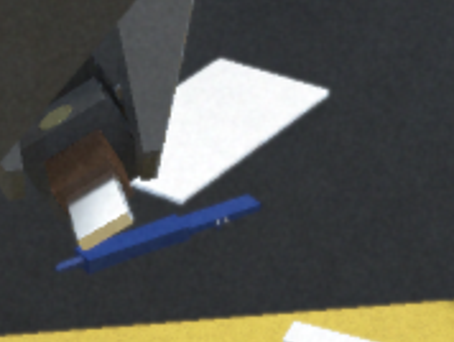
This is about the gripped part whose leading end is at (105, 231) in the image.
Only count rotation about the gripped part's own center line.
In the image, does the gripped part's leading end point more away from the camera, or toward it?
toward
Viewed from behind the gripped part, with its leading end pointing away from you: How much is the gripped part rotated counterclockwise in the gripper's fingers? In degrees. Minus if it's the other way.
-26
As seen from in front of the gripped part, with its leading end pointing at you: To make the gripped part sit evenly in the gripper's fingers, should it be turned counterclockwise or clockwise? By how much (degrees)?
clockwise, 26°
